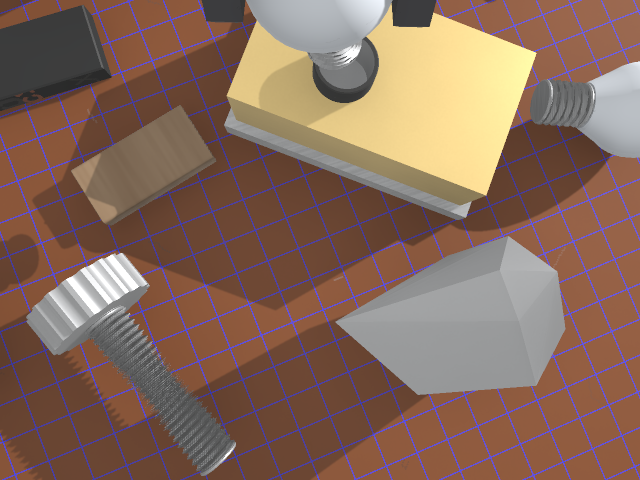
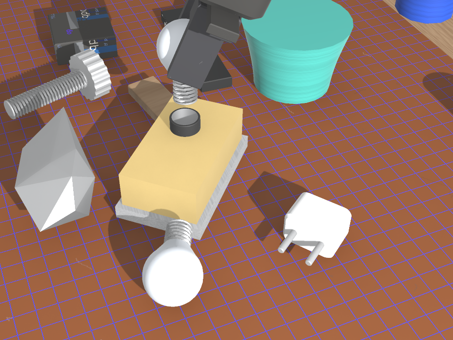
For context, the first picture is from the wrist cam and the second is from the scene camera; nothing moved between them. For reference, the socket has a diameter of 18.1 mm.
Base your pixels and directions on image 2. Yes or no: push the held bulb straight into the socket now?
No. Tilt the held bulb's top 9° to the near side, pivoting on its lower end. Move the held bulb 0.8 mm left and 4.7 mm to the near side. Then push it straight in.
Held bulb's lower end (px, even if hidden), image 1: (334, 43)
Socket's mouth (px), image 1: (346, 61)
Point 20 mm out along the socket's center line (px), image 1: (353, 31)
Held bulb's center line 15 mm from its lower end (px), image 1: (329, 19)
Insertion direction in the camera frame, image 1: [-0.05, 0.06, 1.00]
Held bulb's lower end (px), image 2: (185, 99)
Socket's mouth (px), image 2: (184, 116)
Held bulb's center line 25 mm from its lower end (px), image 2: (184, 65)
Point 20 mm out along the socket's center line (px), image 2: (184, 92)
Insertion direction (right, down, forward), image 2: [-0.01, 0.74, 0.68]
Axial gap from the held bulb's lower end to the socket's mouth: 10.8 mm
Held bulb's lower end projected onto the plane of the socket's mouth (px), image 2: (185, 112)
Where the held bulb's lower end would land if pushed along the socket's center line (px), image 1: (331, 59)
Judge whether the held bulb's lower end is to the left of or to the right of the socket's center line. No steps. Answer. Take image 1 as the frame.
Left
